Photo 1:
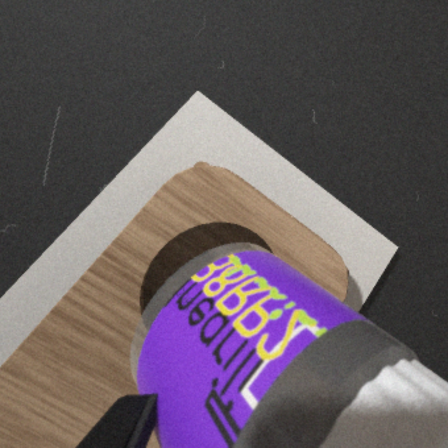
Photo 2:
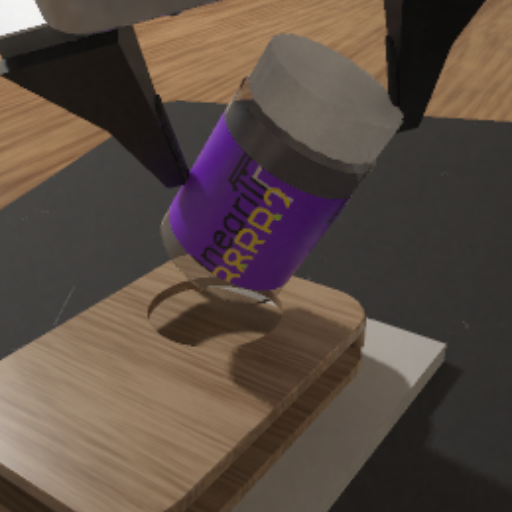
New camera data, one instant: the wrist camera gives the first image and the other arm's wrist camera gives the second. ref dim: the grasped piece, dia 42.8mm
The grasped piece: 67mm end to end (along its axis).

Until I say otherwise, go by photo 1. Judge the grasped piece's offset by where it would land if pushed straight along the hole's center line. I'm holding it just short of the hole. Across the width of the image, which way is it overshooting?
To the right.
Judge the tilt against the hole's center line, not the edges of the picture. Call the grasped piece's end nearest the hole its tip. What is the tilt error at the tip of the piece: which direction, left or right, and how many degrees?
Left, 30°
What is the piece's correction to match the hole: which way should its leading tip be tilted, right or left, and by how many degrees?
Right, 30 degrees
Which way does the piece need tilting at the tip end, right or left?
Right
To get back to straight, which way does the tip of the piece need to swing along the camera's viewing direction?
Away from the camera
